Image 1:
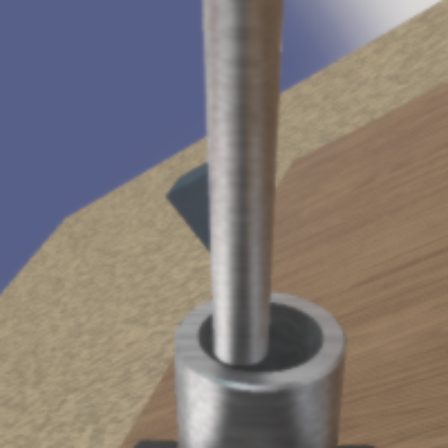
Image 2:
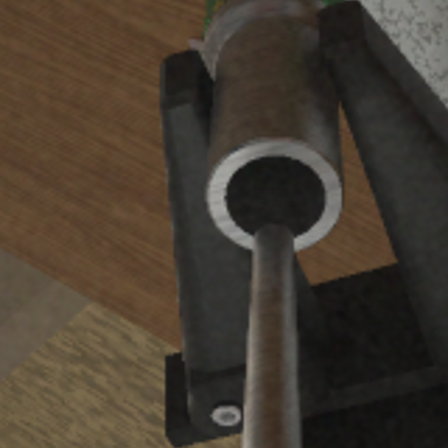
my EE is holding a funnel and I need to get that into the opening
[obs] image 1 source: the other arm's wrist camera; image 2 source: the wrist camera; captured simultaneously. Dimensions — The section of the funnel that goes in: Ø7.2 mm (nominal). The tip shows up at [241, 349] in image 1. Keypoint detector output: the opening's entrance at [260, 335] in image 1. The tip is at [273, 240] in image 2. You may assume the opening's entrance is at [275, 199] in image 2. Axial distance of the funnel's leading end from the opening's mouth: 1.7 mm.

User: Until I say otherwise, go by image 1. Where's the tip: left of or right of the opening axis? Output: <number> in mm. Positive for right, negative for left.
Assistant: -2
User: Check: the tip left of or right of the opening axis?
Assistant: left
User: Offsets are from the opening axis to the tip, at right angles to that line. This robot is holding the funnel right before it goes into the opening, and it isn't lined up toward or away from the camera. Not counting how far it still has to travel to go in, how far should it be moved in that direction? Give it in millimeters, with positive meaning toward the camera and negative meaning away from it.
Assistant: -5 mm
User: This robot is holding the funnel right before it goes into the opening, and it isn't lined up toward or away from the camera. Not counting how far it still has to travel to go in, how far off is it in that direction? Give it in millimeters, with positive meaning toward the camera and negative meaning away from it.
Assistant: +5 mm
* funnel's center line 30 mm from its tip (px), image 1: [242, 67]
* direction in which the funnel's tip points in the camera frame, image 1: [-0.02, 0.80, 0.60]
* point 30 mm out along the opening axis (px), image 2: [275, 342]
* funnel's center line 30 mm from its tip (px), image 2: [272, 386]
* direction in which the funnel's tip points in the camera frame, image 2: [-0.02, -0.72, 0.70]
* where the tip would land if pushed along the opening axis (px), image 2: [273, 232]
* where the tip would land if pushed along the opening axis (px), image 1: [240, 362]
